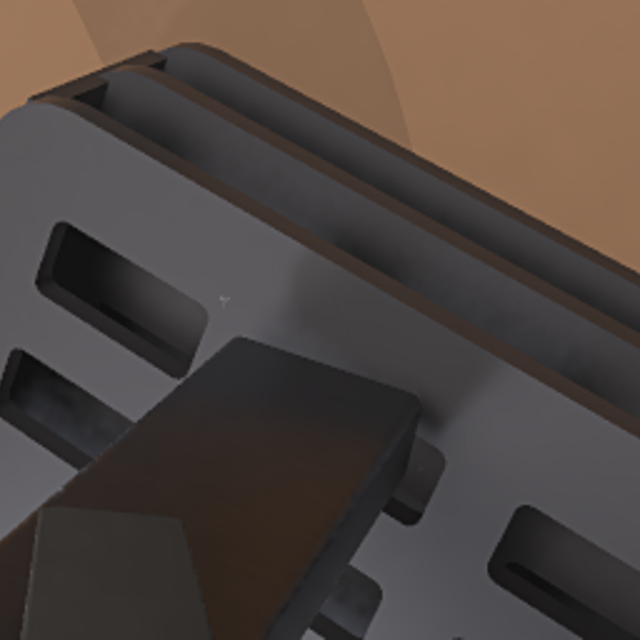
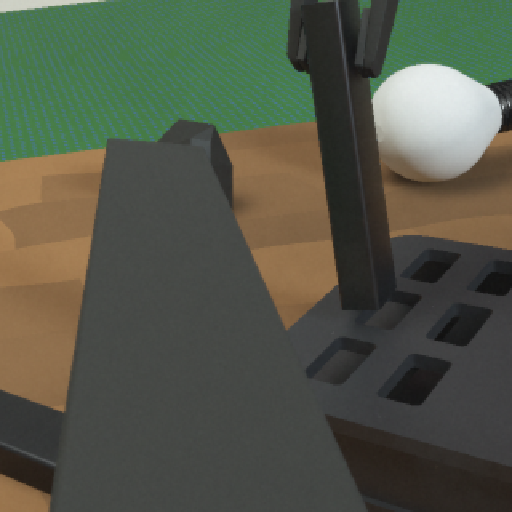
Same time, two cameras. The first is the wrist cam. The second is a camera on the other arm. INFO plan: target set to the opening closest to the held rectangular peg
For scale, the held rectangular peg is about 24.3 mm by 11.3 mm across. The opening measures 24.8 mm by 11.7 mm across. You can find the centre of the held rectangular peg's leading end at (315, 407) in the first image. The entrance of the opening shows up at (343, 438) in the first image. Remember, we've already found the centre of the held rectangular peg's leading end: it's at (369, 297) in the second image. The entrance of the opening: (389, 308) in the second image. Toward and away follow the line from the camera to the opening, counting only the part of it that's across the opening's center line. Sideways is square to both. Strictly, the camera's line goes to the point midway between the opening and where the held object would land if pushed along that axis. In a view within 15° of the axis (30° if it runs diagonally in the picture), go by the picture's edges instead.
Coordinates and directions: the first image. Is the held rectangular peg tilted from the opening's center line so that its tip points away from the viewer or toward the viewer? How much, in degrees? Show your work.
Tip at (315, 407)
30 mm back along its center line: (240, 493)
If it were straight, that would be at (199, 510)
The difference has a component of 39.6 px toward the viewer
At about 7.58 px/mm, that's 39.6 / 7.58 = 5.2 mm
Its tail end leans asin(5.2 / 30) = 10° that way, so its tip points away from the viewer
Answer: away, 10°
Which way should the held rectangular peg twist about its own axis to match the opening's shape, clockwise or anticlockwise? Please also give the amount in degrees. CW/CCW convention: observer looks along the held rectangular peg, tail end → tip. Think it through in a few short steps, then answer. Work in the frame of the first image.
Across its tip, its midline runs from (220, 375) to (413, 441)
Matched to the opening, that would run from (226, 358) to (407, 458)
So it's rolled about 11° anticlockwise
Answer: clockwise, 11°
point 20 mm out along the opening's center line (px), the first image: (272, 505)
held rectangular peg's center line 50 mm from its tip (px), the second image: (347, 128)
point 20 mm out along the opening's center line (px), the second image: (386, 244)
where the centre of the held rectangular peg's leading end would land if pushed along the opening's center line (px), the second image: (370, 310)
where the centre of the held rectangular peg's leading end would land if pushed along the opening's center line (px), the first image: (329, 395)
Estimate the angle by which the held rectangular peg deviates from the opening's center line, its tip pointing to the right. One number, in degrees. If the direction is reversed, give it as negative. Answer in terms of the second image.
5
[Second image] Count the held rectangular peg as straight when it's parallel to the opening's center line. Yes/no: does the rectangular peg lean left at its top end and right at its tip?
yes
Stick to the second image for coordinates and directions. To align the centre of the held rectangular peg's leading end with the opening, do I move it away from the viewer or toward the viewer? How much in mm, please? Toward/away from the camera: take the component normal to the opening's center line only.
away, 1.7 mm
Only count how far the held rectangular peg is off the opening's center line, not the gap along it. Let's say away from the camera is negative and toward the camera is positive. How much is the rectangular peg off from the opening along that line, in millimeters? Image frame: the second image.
+1.7 mm
